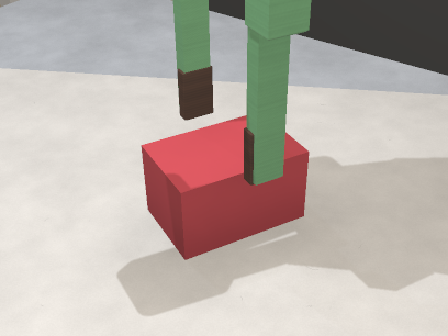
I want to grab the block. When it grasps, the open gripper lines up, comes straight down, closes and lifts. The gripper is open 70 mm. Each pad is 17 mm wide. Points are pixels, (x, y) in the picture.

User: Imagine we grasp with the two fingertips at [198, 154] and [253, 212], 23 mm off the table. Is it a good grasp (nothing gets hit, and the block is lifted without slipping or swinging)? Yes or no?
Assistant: Yes
